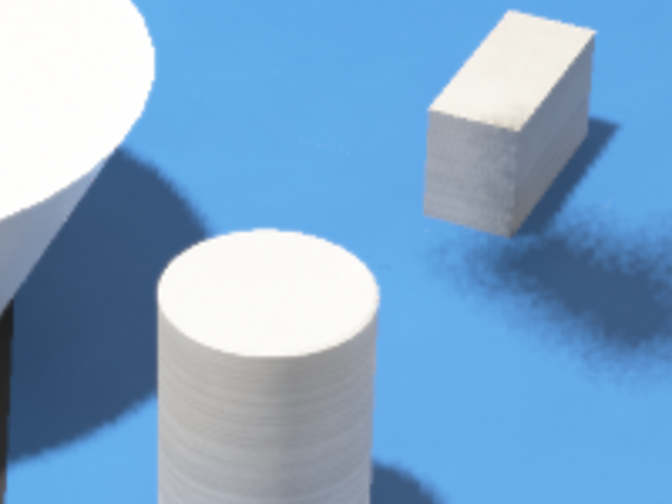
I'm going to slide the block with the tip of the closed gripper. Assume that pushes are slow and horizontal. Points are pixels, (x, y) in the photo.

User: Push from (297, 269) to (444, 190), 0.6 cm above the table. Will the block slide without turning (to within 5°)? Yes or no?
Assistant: Yes
